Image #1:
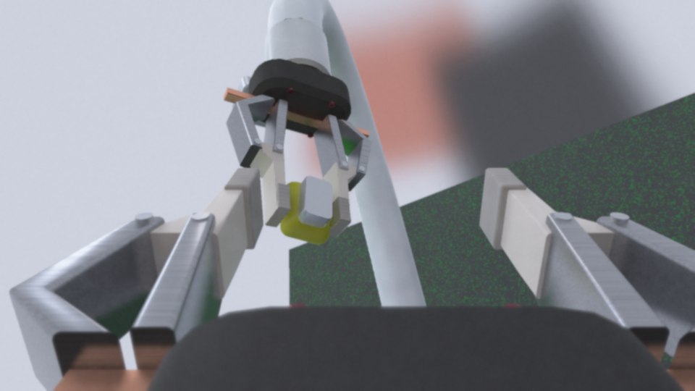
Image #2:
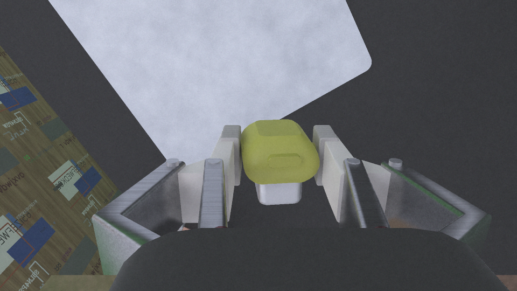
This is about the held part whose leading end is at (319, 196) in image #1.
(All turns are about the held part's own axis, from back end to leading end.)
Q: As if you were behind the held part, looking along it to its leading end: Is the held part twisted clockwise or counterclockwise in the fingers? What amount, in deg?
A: 6.0° counterclockwise

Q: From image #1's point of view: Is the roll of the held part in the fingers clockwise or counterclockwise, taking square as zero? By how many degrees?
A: 6.0° clockwise

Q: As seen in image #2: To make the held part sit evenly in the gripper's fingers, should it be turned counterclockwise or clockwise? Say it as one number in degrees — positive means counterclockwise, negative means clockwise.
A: -6.0
